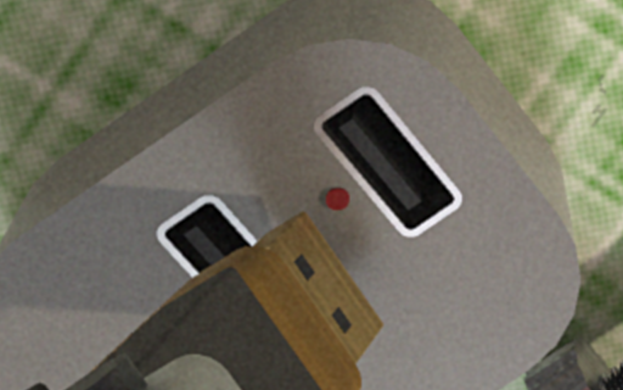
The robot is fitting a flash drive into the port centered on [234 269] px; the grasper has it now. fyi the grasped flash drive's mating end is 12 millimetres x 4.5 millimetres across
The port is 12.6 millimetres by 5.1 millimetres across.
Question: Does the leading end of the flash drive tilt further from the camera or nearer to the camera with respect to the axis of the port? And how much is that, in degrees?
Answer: Further, 1°
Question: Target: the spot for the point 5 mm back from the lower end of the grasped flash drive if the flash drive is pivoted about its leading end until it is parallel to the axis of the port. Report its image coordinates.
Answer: (320, 308)
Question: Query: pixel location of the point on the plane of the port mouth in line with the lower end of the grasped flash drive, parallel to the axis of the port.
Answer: (327, 262)
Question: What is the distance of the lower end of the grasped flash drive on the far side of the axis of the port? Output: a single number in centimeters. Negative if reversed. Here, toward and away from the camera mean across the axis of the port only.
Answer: -0.2
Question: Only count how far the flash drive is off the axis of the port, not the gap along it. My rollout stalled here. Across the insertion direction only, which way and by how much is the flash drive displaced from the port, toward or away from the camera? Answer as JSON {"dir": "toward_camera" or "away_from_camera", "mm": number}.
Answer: {"dir": "toward_camera", "mm": 2}
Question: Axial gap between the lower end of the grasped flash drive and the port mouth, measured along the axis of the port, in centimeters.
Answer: 0.3 cm
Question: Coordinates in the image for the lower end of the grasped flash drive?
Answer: (324, 279)
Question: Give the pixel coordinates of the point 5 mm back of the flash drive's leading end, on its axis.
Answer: (304, 303)
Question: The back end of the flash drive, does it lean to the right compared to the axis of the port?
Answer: No
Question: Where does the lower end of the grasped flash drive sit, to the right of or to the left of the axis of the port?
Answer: Right
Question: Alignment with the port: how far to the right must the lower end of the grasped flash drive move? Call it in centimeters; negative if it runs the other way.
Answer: -0.8
